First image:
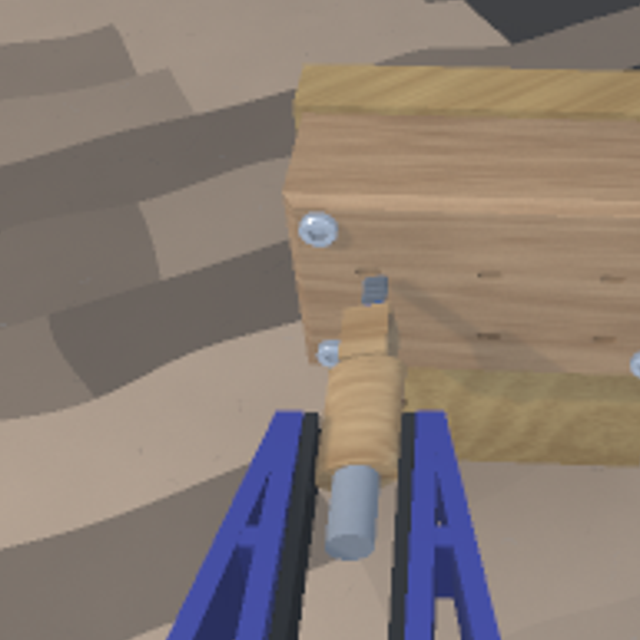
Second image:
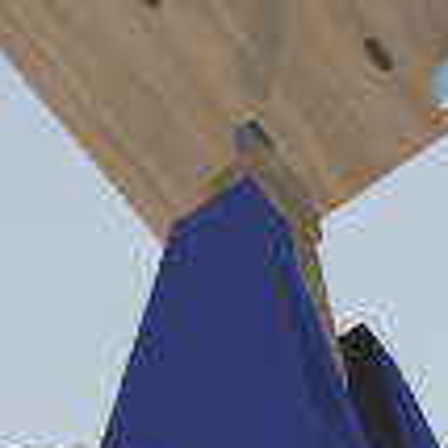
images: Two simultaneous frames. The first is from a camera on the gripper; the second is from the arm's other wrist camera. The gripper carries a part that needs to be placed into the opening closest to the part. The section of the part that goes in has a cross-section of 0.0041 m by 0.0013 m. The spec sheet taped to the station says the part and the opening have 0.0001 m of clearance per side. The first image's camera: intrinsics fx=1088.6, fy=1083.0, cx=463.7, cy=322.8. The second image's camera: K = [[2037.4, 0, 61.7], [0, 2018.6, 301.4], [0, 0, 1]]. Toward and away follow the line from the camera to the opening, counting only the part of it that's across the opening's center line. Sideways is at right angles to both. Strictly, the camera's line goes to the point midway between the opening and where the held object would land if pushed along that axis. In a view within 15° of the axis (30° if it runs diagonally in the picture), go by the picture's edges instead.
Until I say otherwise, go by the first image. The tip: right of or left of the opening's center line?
right

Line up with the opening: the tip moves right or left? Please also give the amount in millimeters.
left, 1 mm

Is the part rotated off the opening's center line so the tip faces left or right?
left

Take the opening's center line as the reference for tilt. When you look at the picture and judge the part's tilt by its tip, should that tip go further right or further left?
The tip should go further right.

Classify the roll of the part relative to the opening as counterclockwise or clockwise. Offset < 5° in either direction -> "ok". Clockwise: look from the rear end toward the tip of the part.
counterclockwise

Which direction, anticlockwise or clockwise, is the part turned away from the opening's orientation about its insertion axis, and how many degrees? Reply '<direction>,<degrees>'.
anticlockwise,11

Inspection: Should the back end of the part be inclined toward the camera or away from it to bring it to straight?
The back end should be inclined 5° away from the camera.

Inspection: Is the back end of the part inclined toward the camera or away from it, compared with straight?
The back end is inclined 5° toward the camera.

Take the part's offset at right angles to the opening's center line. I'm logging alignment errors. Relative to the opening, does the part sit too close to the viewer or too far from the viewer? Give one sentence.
It sits too close to the viewer.
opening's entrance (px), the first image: (368, 272)
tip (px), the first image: (376, 279)
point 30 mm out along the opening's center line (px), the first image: (346, 412)
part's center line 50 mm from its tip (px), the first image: (352, 522)
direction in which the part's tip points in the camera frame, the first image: [0.00, -0.65, 0.76]
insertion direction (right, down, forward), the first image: [0.05, -0.71, 0.70]
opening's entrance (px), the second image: (260, 137)
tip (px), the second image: (249, 140)
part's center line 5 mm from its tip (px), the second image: (254, 161)
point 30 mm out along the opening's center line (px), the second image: (320, 274)
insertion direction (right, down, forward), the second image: [-0.09, -0.48, 0.87]
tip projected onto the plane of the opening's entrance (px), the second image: (245, 130)
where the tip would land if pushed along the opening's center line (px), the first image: (377, 269)
